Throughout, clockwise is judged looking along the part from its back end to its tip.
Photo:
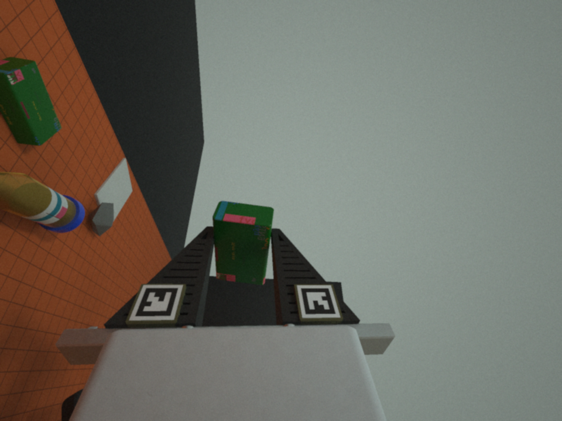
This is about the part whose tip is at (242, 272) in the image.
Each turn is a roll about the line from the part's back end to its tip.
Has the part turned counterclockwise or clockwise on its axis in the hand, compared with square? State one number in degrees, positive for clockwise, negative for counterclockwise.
8.7
